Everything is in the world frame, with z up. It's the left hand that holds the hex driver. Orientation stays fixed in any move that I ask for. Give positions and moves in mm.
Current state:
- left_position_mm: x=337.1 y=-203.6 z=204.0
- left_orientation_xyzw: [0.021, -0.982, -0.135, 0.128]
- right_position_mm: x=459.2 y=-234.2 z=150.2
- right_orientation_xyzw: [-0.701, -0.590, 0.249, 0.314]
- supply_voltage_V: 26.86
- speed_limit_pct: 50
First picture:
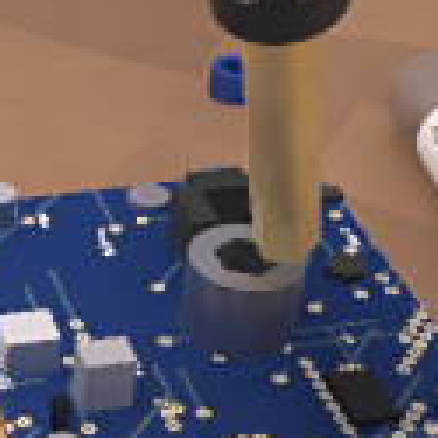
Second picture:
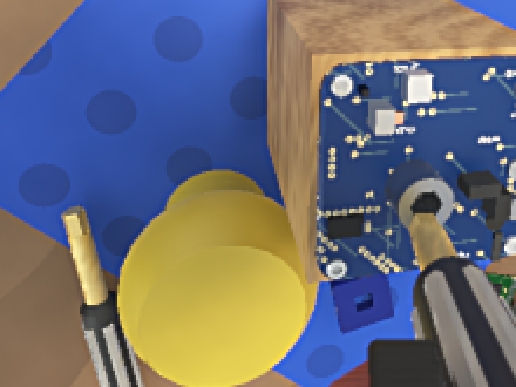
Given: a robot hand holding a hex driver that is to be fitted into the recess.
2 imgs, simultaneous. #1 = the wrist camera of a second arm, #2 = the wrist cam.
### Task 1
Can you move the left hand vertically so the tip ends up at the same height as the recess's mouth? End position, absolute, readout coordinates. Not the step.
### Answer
x=337.1 y=-203.6 z=201.4
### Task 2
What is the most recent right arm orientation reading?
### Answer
[-0.701, -0.590, 0.249, 0.314]
